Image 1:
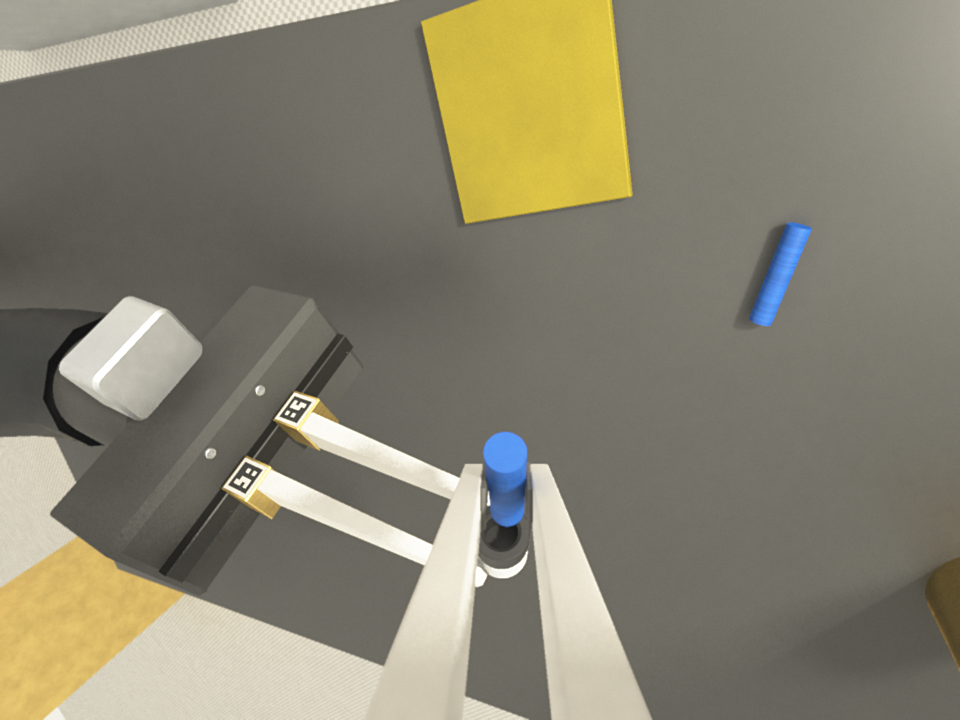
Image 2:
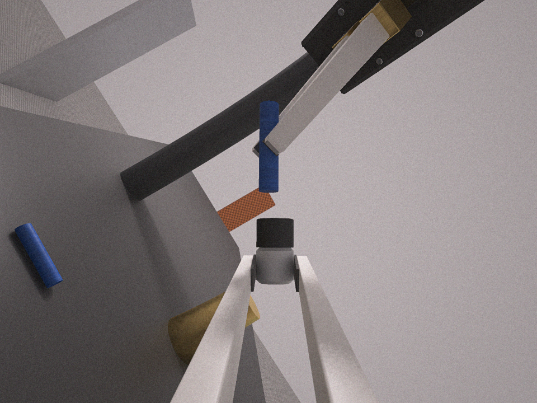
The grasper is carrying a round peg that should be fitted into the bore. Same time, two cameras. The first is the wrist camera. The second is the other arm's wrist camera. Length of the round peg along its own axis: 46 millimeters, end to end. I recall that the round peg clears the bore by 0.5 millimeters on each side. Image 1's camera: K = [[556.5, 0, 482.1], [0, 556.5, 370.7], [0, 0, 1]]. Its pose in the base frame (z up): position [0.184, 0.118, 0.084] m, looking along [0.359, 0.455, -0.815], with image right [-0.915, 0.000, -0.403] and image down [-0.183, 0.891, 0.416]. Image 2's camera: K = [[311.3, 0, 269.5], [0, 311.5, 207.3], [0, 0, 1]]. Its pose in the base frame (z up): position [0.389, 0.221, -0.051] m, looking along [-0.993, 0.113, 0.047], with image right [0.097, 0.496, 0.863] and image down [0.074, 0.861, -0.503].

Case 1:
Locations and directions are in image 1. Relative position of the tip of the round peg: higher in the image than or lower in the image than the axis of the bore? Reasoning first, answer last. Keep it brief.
Leading end at (507, 509), bore at (501, 530)
Gap along the axis ≈ 14.3 mm
Pushed straight in, it lands at (507, 522)
Its miss has a component of 8.5 px toward the top of the picture
Scale that way ≈ 3.1 px/mm
Offset = 8.5 / 3.1 = 2.7 mm
Answer: Higher
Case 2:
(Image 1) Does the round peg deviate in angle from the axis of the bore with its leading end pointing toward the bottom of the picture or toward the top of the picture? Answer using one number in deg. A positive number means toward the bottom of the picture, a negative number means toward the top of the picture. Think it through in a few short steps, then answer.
Leading end at (507, 509)
30 mm back along its center line: (506, 475)
If it were straight, that would be at (507, 476)
The difference has a component of 0.2 px toward the top of the picture
At about 3.73 px/mm, that's 0.2 / 3.73 = 0.1 mm
Its tail end leans asin(0.1 / 30) = 0° that way
Answer: 0
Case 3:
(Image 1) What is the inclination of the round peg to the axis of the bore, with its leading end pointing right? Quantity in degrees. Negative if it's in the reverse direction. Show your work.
Leading end at (507, 509)
30 mm back along its center line: (506, 475)
If it were straight, that would be at (507, 476)
The difference has a component of 1.1 px left
At about 3.89 px/mm, that's 1.1 / 3.89 = 0.3 mm
Its tail end leans asin(0.3 / 30) = 1° that way, so its leading end points right
Answer: +1
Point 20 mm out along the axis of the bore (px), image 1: (500, 513)
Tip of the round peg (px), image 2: (268, 191)
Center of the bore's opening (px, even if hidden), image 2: (275, 219)
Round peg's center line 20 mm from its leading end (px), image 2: (268, 153)
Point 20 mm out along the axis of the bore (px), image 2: (275, 180)
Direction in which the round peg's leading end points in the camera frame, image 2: [-0.01, 0.99, -0.10]
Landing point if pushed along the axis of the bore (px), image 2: (268, 219)
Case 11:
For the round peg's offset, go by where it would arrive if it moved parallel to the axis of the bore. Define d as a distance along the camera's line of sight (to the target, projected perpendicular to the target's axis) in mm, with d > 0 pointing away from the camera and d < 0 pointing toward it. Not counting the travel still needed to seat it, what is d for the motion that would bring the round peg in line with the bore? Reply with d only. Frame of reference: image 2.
-0.6
